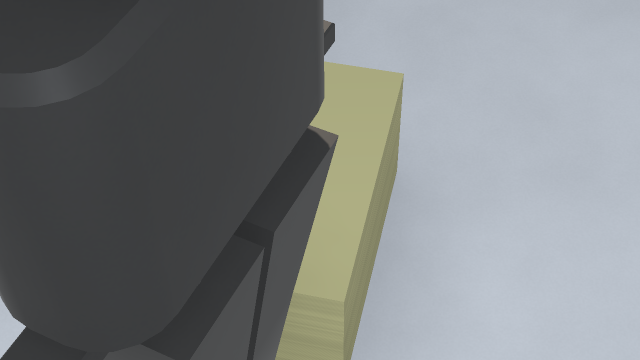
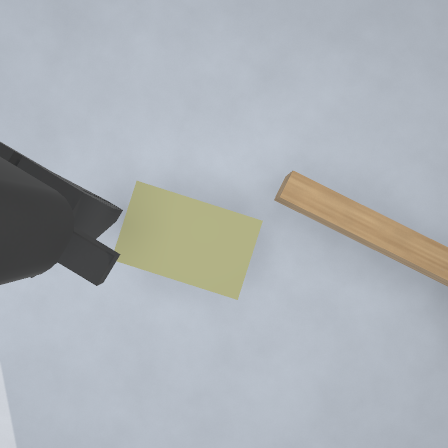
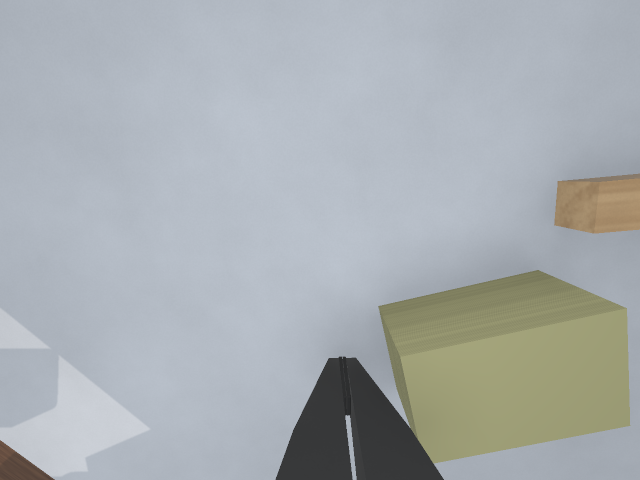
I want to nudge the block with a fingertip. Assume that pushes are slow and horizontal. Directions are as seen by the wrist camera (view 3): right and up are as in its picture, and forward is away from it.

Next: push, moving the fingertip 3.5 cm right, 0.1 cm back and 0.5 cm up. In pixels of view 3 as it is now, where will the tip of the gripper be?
(406, 356)

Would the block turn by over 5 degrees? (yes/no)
no

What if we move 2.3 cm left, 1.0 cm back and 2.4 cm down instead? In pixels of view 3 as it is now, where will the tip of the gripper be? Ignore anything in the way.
(299, 419)
